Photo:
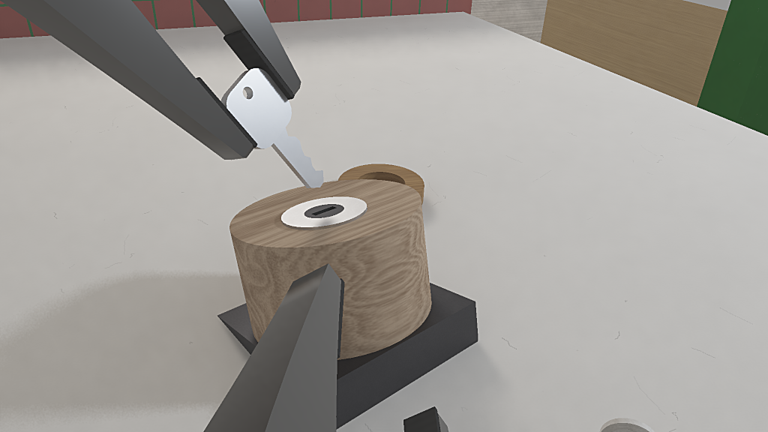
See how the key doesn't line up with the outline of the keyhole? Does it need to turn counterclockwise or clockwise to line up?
clockwise
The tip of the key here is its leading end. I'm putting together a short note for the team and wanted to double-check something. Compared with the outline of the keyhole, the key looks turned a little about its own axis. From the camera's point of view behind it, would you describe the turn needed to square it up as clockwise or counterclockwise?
Clockwise
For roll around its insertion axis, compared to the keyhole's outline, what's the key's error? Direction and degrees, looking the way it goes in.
Counterclockwise 15°
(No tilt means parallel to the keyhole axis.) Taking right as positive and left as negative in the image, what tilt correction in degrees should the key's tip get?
-26°
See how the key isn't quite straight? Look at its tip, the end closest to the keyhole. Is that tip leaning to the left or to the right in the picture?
Right
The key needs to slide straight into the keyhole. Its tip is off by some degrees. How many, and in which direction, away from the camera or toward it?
16 degrees, away from the camera.
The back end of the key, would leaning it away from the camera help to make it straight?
Yes
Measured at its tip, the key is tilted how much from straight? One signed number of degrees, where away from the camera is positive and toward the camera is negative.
+16°
